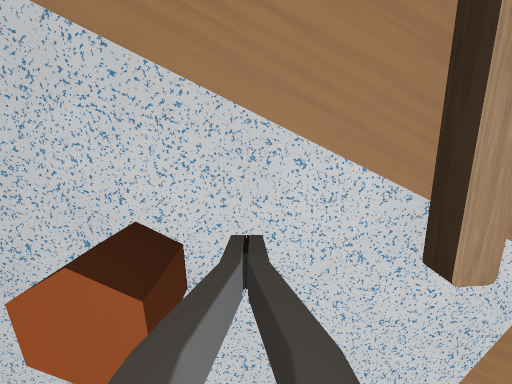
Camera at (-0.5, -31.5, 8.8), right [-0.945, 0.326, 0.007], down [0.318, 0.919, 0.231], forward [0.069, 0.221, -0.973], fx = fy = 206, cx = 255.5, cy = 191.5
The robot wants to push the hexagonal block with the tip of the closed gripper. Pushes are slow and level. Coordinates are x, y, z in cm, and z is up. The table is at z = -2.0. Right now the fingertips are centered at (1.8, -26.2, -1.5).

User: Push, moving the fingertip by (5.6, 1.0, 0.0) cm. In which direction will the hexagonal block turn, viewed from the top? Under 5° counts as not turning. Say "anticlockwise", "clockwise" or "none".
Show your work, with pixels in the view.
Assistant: The push goes from (247, 251) to (161, 294).
In the view, it goes mostly left.
The center of mass is at (118, 294). Projected to the push's height, it's at (138, 272).
The push's line passes below the center of mass.
Pushing left, below the center of mass, turns it clockwise.
Answer: clockwise
